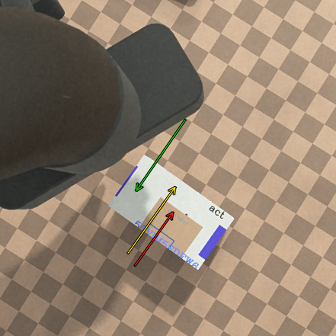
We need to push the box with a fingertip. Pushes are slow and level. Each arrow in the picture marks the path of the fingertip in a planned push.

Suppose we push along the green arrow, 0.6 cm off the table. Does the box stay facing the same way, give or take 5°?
No
